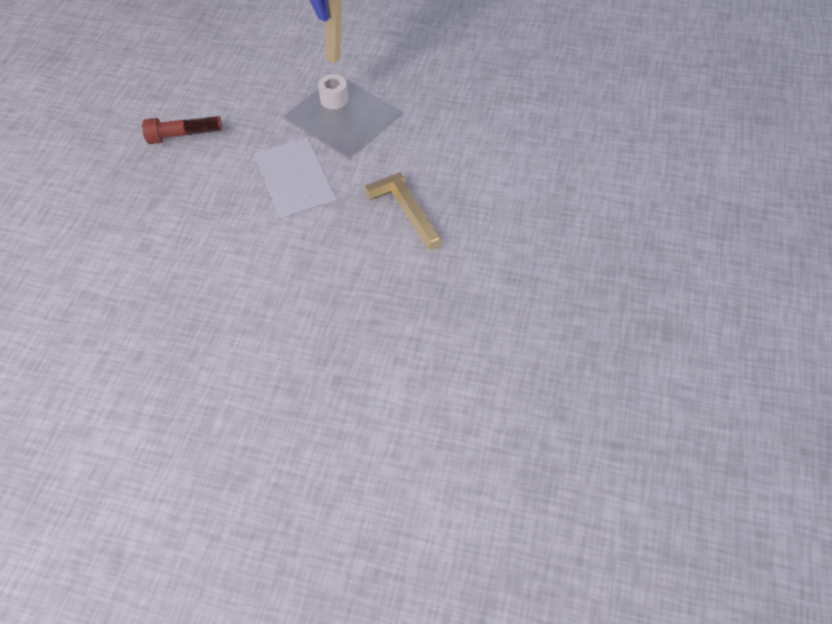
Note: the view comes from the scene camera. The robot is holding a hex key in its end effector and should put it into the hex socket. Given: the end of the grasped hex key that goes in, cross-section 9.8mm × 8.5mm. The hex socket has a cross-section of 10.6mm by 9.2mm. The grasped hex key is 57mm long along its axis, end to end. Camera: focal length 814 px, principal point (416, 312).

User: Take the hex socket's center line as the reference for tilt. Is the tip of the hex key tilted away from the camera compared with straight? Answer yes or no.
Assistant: no

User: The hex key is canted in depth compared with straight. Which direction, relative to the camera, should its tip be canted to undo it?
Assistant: Away from the camera

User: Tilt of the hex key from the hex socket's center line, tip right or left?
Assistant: left

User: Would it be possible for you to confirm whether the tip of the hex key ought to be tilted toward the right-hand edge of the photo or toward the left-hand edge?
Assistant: It ought to be tilted toward the right-hand edge.
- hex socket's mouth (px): (332, 83)
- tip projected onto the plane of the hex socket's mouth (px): (336, 85)
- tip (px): (332, 58)
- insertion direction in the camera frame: [0.03, 0.54, 0.84]
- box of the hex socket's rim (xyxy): [324, 78, 339, 89]
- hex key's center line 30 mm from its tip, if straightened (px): (326, 16)
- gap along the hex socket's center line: 20.9 mm

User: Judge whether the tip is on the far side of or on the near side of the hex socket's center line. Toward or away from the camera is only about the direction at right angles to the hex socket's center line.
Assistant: near side

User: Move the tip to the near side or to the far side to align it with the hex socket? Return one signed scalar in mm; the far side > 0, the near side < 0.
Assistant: 2.1

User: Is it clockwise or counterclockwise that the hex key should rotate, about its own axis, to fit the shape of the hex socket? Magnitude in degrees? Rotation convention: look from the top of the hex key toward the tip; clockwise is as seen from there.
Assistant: Hard to tell from this view: probably between 16° clockwise and 13° counterclockwise. A closer look or another angle would help.
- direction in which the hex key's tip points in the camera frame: [-0.10, 0.61, 0.78]
